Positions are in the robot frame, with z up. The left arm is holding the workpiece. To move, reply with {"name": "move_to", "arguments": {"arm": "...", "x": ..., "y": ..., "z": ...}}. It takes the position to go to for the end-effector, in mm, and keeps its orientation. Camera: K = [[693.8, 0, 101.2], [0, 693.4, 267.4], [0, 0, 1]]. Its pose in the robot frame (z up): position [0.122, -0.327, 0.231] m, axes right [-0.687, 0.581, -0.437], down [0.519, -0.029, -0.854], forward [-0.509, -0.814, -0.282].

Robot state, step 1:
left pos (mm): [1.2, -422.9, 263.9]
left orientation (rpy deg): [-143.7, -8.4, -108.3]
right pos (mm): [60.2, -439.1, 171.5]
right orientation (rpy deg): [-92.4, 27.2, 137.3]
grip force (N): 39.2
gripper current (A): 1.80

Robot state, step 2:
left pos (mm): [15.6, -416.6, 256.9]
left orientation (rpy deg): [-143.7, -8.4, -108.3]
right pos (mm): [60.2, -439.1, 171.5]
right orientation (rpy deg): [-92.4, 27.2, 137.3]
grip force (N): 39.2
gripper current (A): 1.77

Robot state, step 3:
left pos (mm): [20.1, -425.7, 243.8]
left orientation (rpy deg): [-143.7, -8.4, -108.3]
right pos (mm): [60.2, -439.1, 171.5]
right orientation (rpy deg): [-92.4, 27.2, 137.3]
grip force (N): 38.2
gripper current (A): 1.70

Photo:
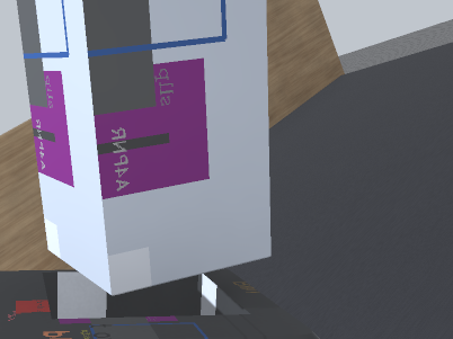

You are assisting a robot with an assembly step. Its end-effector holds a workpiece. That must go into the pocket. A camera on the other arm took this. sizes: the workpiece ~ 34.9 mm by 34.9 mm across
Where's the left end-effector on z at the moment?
243.8
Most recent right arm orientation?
[-92.4, 27.2, 137.3]
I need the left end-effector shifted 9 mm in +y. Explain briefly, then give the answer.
Now at [20.1, -425.7, 243.8]
Move by [0.0, 9.0, 0.0]
x: 20.1 + 0.0 = 20.1
y: -425.7 + 9.0 = -416.7
z: 243.8 + 0.0 = 243.8
Answer: {"name": "move_to", "arguments": {"arm": "left", "x": 20.1, "y": -416.7, "z": 243.8}}
